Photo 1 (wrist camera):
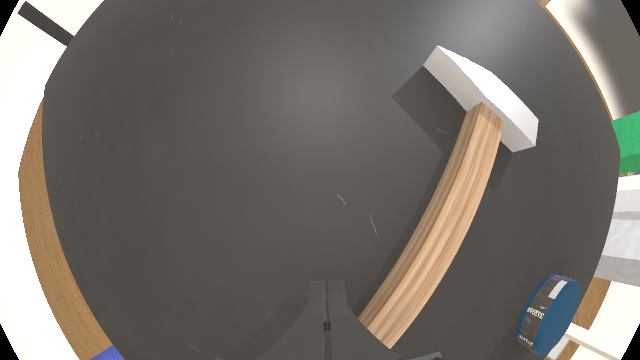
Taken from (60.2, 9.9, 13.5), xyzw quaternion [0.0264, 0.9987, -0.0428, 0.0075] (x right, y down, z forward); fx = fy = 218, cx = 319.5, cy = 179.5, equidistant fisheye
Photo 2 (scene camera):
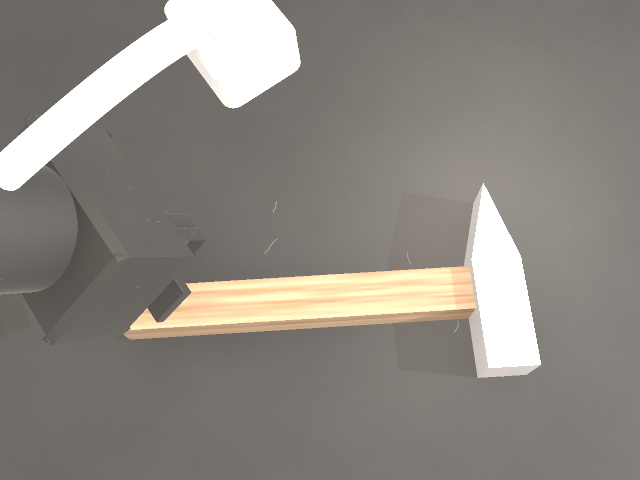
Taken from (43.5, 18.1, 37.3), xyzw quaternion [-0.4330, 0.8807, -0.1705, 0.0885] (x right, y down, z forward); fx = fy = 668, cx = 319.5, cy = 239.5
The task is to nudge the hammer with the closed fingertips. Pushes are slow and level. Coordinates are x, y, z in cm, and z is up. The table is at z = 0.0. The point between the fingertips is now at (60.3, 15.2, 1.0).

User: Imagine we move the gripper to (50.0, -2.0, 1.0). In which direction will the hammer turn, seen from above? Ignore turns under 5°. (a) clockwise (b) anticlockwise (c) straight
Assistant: a
